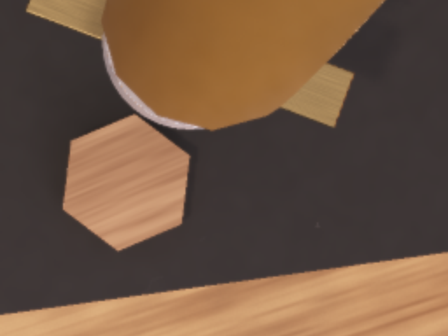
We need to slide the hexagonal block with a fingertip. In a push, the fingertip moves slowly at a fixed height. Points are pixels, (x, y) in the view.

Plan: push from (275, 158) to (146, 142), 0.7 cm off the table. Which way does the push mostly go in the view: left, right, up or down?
left

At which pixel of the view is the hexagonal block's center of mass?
(125, 182)

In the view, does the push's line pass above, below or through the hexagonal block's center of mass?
Above it

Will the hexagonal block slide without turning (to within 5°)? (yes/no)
no
